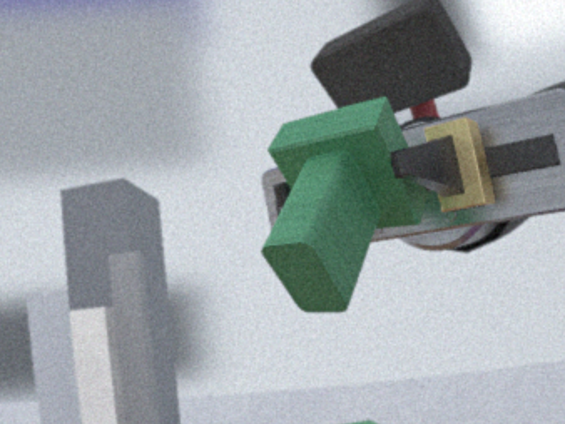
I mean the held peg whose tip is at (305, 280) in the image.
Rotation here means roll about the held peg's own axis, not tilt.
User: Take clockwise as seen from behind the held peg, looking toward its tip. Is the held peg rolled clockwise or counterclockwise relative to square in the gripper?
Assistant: Counterclockwise
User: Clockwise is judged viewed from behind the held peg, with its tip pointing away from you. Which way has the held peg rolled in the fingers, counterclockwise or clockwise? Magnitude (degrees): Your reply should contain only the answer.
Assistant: 5 degrees counterclockwise
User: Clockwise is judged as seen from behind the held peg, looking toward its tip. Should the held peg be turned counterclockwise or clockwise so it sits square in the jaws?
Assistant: Clockwise
